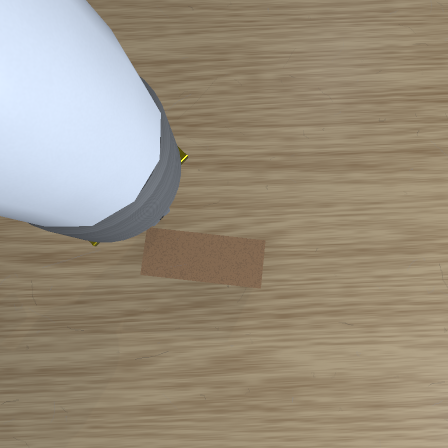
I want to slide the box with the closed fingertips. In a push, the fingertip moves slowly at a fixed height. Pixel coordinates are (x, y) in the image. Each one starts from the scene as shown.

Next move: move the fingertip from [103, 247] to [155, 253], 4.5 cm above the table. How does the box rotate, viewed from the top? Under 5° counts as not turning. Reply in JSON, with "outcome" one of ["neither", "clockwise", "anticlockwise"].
{"outcome": "neither"}

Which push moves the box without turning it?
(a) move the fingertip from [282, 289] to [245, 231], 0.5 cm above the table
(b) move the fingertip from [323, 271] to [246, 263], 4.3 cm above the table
(b)

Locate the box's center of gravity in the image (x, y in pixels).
[205, 259]

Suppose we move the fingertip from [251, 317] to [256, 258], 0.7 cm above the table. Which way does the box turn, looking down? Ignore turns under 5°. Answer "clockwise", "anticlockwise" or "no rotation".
anticlockwise

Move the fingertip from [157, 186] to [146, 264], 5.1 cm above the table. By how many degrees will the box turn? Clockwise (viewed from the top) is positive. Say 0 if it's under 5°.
-29

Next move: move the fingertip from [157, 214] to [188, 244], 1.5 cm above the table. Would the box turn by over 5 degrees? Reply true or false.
true

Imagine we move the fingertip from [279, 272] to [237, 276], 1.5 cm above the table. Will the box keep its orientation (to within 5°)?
No.

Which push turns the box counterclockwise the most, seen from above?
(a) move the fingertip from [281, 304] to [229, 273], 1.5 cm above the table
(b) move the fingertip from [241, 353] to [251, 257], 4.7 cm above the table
(b)
